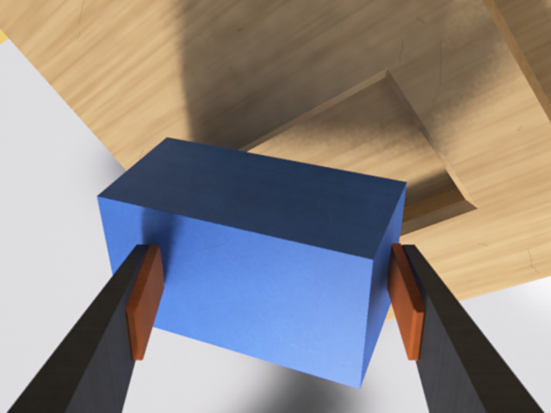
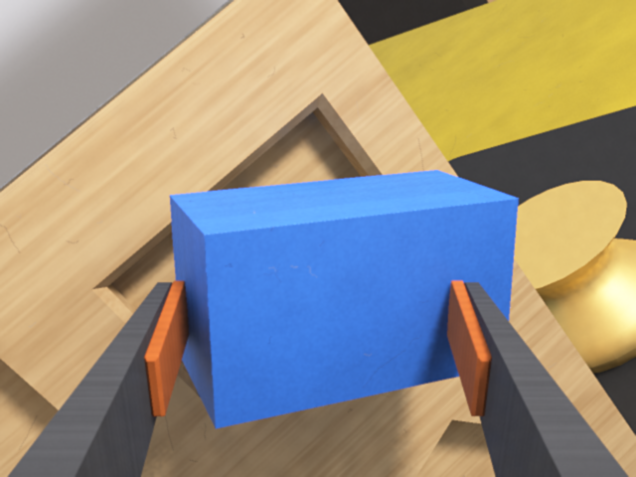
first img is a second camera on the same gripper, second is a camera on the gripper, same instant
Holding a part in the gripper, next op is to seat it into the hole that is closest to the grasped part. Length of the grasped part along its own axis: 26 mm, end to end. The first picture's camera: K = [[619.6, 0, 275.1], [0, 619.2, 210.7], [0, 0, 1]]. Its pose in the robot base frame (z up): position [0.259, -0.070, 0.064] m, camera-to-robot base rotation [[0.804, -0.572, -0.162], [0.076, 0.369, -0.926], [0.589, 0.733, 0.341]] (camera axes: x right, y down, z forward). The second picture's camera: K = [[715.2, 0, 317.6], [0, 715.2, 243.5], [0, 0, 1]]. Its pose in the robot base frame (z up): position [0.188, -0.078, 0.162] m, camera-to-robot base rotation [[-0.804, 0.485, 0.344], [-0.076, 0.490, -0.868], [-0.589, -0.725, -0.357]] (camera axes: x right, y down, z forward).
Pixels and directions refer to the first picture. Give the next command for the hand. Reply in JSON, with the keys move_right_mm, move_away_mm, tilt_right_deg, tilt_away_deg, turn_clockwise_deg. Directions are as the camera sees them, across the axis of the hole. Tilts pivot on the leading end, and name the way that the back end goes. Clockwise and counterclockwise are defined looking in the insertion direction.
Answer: {"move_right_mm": 5.6, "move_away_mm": -3.2, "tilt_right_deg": 5, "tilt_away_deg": 3, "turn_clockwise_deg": -36}
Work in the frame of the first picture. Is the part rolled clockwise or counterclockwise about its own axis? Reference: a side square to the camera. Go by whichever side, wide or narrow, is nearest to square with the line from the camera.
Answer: Counterclockwise
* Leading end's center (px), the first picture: (279, 219)
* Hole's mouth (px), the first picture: (320, 192)
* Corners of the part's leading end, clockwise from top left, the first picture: (166, 136), (406, 181), (391, 302), (180, 249)
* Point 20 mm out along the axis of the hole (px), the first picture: (295, 248)
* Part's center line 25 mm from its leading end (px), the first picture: (230, 290)
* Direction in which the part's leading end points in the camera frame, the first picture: [0.37, -0.52, 0.77]
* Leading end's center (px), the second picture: (313, 260)
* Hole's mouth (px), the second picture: (267, 256)
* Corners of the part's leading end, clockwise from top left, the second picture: (169, 195), (437, 169), (431, 314), (181, 358)
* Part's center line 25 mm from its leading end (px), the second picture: (371, 307)
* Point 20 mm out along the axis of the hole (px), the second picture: (295, 282)
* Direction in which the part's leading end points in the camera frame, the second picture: [-0.37, -0.27, 0.89]
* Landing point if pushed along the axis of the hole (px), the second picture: (297, 248)
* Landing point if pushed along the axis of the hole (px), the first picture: (293, 191)
